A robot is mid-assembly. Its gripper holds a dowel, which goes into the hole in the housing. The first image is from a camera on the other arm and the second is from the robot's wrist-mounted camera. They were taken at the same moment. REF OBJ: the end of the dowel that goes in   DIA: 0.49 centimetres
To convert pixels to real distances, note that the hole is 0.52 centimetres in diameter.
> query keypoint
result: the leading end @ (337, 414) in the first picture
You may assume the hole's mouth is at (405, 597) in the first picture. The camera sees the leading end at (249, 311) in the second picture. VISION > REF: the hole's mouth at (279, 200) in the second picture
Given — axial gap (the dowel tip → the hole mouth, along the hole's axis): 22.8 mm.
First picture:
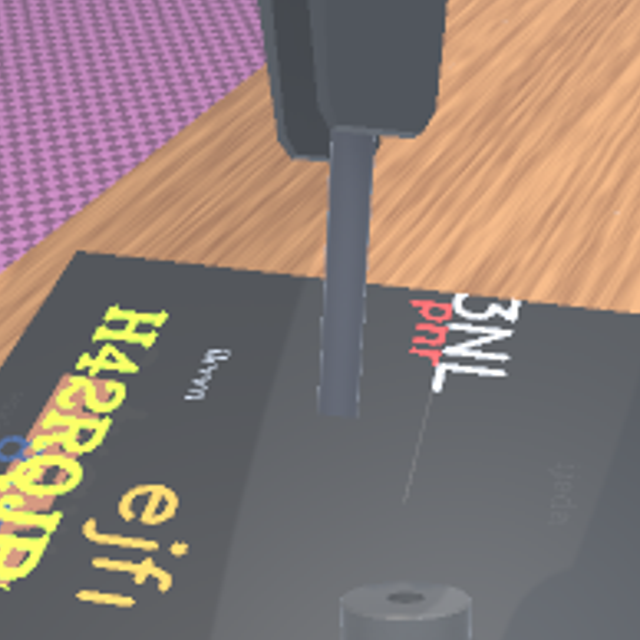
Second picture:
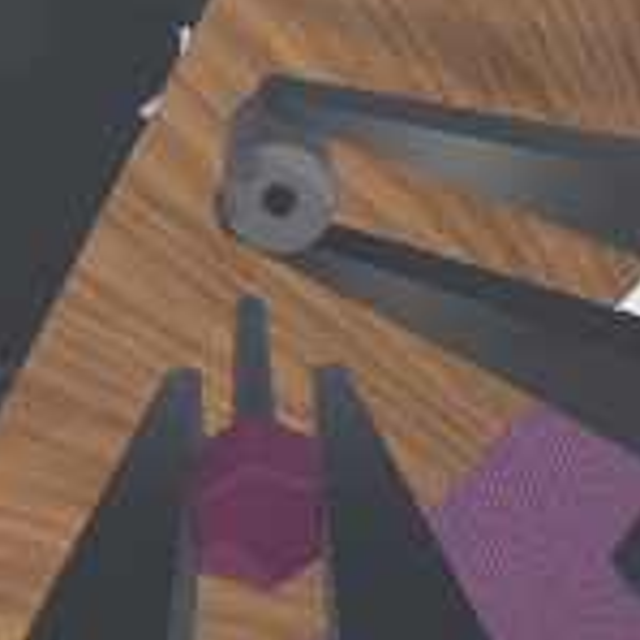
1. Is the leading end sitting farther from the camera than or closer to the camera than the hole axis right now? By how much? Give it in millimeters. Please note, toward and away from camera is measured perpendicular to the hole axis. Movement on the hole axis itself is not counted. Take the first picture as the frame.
1.8 mm farther
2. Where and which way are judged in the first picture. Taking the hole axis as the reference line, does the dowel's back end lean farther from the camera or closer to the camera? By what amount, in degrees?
1° farther
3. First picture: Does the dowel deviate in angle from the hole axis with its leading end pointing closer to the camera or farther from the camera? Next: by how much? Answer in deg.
1° closer
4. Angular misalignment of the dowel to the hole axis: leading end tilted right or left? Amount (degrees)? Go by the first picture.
6° left
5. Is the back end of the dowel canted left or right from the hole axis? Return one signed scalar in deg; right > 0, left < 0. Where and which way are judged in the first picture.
6
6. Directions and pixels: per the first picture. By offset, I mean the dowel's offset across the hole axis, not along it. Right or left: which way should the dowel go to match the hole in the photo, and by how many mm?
Right, 8.1 mm
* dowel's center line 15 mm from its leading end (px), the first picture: (345, 279)
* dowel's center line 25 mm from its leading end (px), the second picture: (253, 390)
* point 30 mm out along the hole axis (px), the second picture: (283, 286)
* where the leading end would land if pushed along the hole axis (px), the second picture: (250, 244)
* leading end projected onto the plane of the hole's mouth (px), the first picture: (344, 595)
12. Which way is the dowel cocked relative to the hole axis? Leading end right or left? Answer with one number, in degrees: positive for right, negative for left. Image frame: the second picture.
-1
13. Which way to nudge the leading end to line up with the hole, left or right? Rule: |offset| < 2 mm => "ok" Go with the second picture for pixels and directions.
right
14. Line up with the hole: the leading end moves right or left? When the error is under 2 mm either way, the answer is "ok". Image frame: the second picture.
right
